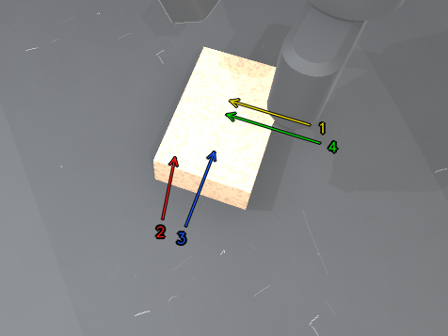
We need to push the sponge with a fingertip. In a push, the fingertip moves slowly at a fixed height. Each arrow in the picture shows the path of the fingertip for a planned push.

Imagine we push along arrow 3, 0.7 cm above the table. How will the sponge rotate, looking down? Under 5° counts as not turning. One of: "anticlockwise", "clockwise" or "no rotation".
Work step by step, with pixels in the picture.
The push goes from [185, 226] to [214, 152].
In the picture, it goes mostly up.
The center of mass is at [223, 124]. Projected to the push's height, it's at [223, 129].
The push's line passes through the center of mass.
Pushing up, through the center of mass, slides it with almost no turn.
Answer: no rotation
